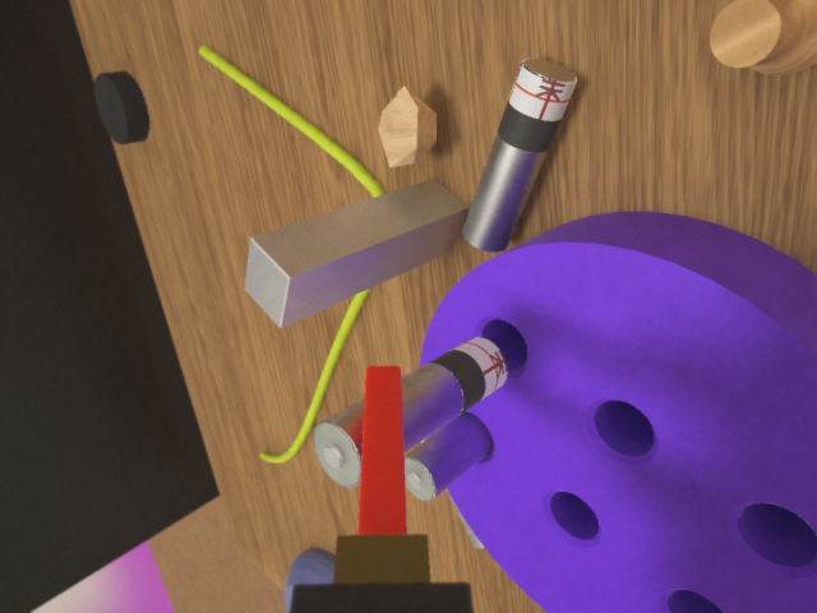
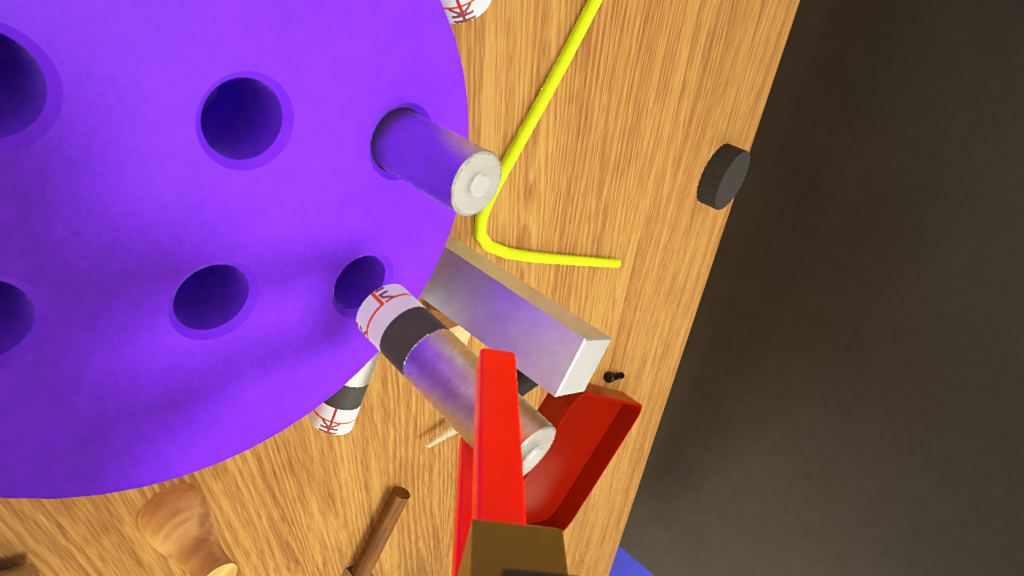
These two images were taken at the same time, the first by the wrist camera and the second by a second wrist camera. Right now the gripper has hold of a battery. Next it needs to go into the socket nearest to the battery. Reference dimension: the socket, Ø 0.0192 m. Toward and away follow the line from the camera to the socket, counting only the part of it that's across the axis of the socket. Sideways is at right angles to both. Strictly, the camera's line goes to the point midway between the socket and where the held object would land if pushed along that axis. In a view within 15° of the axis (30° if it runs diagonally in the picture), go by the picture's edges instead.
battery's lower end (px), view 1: (484, 363)
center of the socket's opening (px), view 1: (500, 347)
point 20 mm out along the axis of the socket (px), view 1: (463, 372)
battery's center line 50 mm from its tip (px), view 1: (377, 429)
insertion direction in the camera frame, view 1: [0.69, -0.35, 0.64]
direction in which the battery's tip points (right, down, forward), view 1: [0.66, -0.29, 0.69]
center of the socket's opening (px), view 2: (363, 285)
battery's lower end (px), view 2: (381, 308)
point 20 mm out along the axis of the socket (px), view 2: (404, 317)
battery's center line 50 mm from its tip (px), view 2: (491, 416)
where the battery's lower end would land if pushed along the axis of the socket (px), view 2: (357, 289)
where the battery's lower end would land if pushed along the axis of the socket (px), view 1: (506, 348)

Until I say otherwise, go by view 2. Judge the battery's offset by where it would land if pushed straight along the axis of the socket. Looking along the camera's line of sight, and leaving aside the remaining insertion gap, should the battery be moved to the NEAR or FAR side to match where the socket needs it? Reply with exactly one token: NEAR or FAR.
FAR

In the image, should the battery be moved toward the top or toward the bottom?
Top

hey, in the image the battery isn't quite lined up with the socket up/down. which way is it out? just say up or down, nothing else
down

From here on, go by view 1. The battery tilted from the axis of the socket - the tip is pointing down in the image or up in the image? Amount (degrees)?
down, 1°

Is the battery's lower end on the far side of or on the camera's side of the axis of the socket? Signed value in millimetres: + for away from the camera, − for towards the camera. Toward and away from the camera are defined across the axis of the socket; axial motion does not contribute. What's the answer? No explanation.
-2.0
